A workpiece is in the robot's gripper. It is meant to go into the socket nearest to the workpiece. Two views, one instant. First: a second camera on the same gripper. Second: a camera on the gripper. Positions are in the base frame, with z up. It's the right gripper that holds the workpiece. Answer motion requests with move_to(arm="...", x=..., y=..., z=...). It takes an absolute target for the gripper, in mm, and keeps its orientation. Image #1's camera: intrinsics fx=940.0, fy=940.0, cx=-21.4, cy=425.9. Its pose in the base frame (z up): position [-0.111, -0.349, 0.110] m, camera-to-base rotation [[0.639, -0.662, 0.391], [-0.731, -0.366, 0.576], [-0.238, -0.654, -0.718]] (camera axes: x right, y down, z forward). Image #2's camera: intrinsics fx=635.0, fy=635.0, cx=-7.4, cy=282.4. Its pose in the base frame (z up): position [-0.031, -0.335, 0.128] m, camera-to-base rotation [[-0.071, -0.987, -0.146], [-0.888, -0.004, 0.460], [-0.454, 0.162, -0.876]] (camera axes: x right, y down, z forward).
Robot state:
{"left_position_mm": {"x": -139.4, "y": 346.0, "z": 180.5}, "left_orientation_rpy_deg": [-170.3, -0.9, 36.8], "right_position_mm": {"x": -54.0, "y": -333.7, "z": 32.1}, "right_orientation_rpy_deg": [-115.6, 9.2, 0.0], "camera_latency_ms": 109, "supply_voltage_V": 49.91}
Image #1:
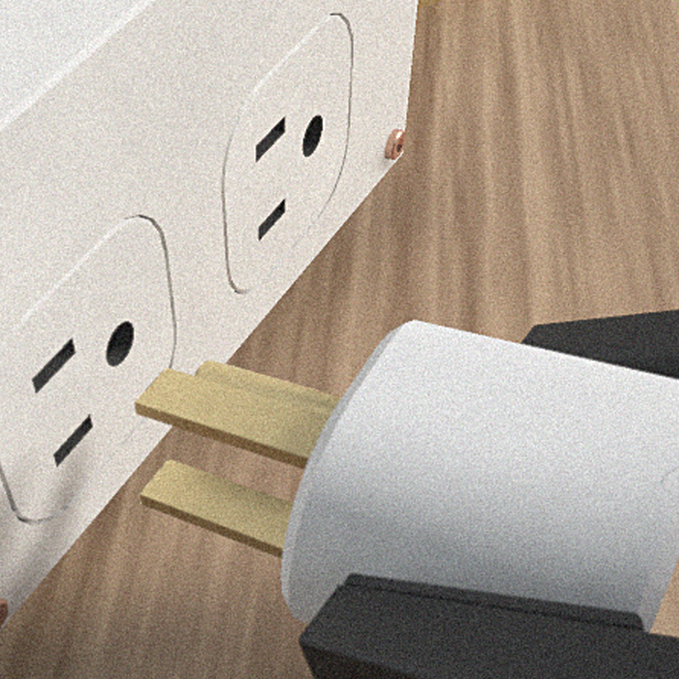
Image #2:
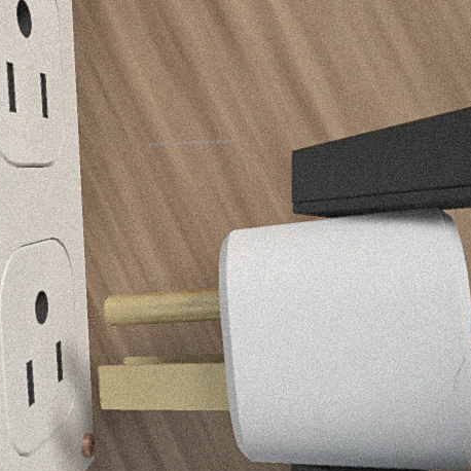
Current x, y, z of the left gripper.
{"x": -139.4, "y": 346.0, "z": 180.5}

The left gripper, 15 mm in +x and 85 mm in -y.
move_to(arm="left", x=-124.4, y=261.0, z=180.5)

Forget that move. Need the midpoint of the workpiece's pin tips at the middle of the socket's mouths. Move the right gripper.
move_to(arm="right", x=-53.7, y=-322.1, z=31.4)
